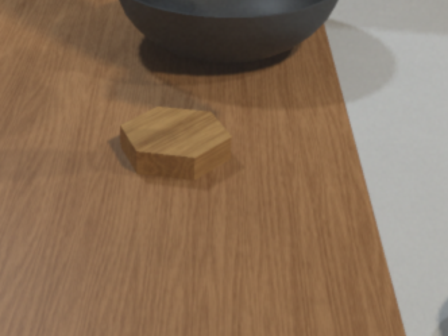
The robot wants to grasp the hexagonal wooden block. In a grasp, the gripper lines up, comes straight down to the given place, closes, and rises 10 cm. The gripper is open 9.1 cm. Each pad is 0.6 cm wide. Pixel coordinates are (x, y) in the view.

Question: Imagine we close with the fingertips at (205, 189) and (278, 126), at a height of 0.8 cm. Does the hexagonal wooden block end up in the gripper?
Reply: No
